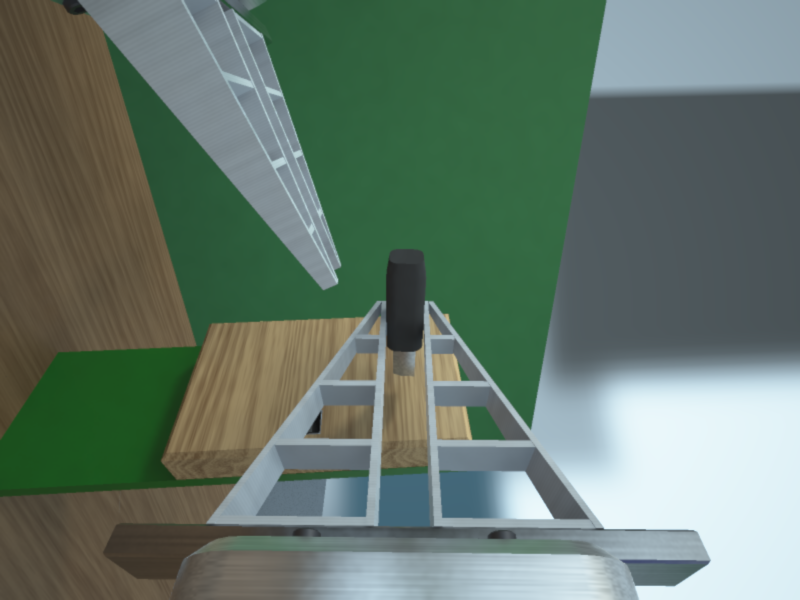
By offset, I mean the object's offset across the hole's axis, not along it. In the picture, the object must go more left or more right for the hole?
More left
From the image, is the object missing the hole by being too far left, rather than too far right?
No
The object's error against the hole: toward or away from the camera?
Away
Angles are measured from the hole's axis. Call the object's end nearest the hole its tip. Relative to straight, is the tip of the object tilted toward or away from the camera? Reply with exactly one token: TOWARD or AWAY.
TOWARD
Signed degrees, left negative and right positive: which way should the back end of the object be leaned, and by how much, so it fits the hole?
-3°
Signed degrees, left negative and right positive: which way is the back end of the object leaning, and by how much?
+3°
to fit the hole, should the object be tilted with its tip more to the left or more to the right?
right
